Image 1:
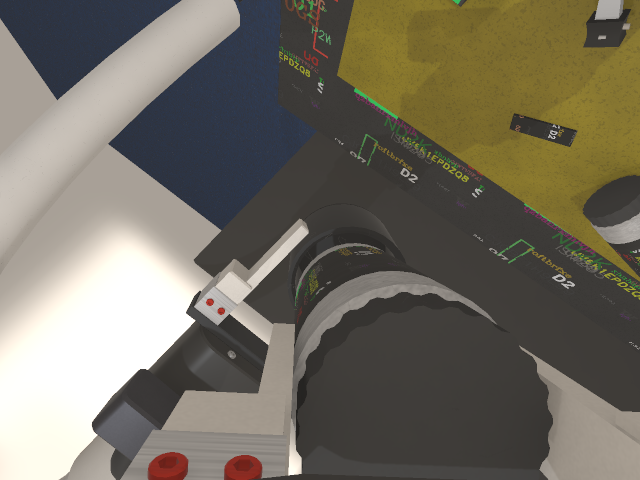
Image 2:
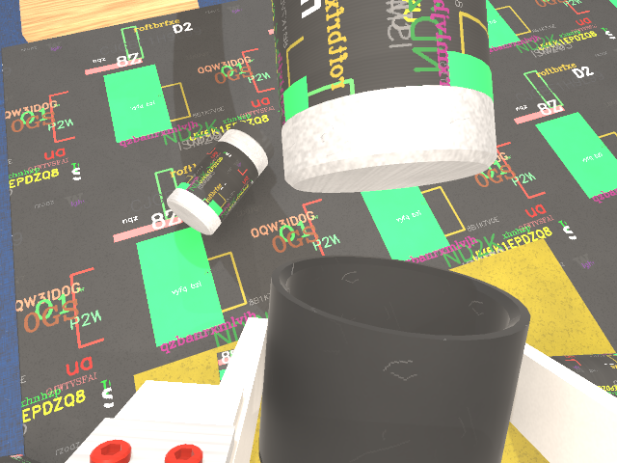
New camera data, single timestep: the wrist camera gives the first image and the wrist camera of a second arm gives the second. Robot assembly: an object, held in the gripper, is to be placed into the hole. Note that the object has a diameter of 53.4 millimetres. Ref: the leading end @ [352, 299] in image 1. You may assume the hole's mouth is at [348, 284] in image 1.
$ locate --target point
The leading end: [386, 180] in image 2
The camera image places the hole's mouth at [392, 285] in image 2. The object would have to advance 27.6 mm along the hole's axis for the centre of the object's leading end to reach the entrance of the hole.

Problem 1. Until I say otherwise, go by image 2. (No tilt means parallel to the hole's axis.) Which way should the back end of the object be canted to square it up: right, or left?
It should be canted right.
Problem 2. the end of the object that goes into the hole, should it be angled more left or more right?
left
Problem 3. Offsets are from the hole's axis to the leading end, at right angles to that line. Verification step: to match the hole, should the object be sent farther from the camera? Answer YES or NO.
NO
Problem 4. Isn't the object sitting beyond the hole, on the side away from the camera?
Yes
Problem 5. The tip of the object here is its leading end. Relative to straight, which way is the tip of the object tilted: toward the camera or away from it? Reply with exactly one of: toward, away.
toward
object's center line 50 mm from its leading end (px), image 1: [371, 334]
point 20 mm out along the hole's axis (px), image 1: [352, 302]
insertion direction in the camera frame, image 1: [-0.03, -0.34, 0.94]
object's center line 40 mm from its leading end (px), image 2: [374, 30]
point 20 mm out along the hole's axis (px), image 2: [402, 211]
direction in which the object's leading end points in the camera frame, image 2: [0.07, 1.00, 0.00]
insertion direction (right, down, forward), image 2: [-0.09, 0.98, 0.18]
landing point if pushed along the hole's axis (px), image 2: [373, 280]
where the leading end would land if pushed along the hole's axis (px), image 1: [347, 275]
